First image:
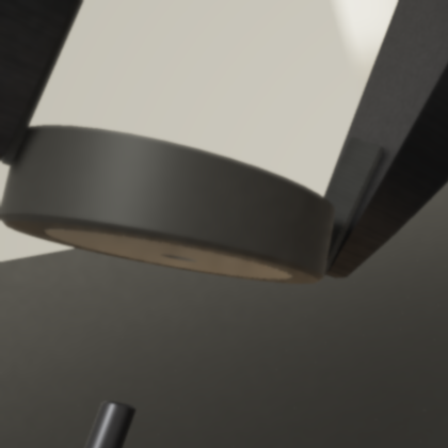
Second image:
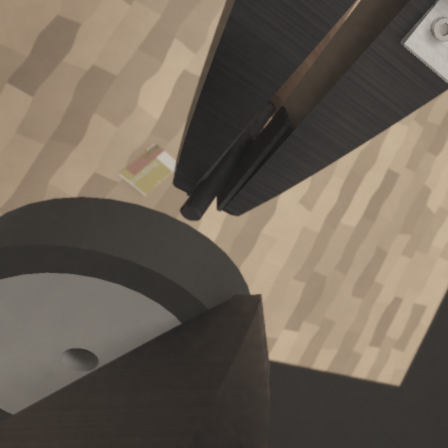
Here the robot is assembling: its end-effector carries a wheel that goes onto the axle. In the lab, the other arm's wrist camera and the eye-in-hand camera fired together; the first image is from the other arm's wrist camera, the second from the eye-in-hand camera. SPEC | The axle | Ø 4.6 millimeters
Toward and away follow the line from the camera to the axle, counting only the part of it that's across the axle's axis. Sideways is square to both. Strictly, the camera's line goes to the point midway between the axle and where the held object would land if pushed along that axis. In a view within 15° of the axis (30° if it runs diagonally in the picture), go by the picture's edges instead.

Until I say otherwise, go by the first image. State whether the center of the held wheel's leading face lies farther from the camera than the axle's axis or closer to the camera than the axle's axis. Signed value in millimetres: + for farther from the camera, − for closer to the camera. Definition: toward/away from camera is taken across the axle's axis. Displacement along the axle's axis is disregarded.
-1
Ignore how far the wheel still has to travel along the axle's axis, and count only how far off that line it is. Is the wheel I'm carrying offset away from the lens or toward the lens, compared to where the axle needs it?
It's offset toward the lens.
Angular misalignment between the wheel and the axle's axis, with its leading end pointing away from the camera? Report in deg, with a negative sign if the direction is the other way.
9.6
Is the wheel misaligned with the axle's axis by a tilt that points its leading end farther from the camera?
Yes
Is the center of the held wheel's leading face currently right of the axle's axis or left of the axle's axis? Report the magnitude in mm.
Right, 1 mm
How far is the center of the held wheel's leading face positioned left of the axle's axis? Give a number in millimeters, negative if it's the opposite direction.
-1
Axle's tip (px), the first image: (120, 403)
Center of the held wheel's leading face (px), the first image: (179, 258)
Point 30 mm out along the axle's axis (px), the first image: (184, 230)
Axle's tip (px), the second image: (189, 214)
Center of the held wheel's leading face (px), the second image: (118, 301)
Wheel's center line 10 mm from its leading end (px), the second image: (89, 344)
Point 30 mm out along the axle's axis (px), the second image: (105, 331)
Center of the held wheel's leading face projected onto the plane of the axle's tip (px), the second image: (186, 209)
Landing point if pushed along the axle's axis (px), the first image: (125, 404)
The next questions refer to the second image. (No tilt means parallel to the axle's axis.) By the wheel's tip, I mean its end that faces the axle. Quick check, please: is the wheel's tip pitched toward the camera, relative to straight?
No
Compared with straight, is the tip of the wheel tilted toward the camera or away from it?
The tip is tilted 12.1° away from the camera.
